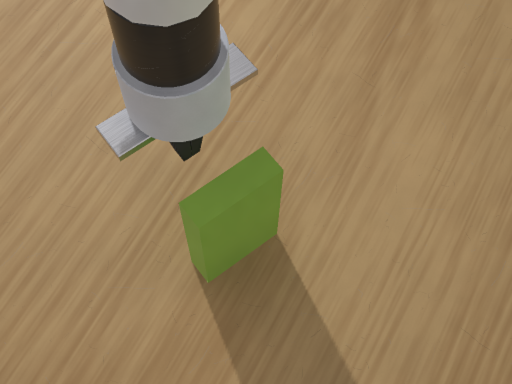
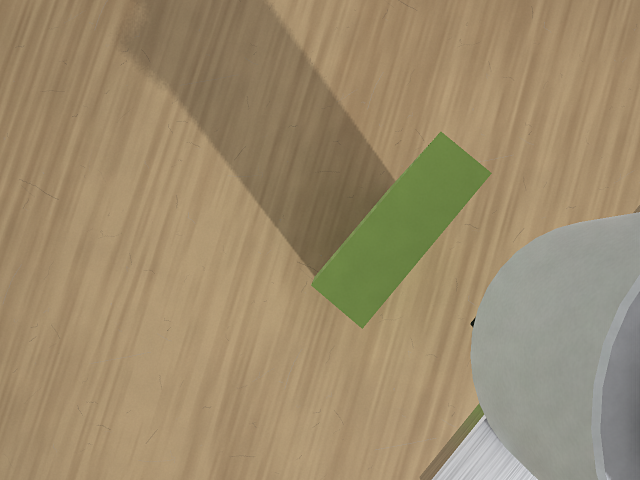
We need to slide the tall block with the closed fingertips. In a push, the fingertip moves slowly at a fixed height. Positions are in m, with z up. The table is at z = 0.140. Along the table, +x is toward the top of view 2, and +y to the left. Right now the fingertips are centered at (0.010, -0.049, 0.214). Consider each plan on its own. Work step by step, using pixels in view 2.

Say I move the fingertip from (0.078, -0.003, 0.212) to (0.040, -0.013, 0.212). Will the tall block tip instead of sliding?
Center of mass: (379, 238)
Path: (359, 132) to (388, 236)
The push is 0.072 m up, and the edge of the base is 0.012 m past the center of mass.
Tipping takes table friction over about 0.2, and most tables have more.
Answer: Yes.

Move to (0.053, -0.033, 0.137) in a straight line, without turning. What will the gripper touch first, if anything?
Path of the gripper's tip: (492, 320) to (403, 220)
Height above the table: 0.074 m to -0.003 m
After 0.040 m, the body of the gripper hits the tall block at (401, 280).
Answer: The tall block

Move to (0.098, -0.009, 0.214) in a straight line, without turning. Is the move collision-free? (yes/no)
Path of the gripper's tip: (492, 320) to (377, 77)
Height above the table: 0.074 m to 0.074 m
After 0.034 m, a finger hits the tall block at (437, 238).
Answer: no
